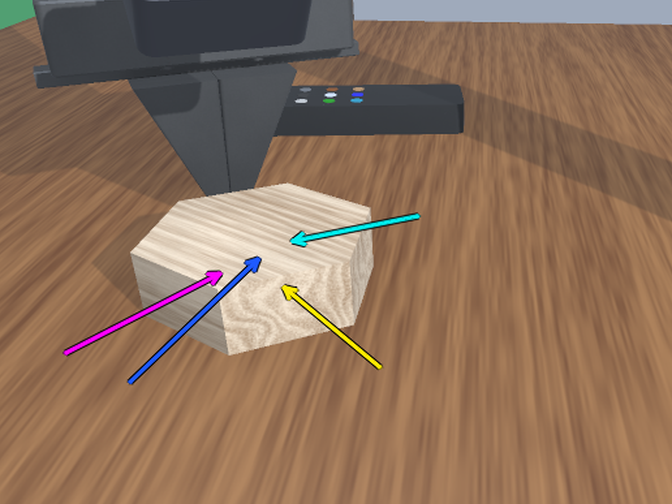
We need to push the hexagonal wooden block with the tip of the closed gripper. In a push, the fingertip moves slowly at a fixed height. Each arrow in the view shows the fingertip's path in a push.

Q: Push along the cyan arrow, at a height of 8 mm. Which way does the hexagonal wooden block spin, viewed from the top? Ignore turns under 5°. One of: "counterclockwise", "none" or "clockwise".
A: counterclockwise
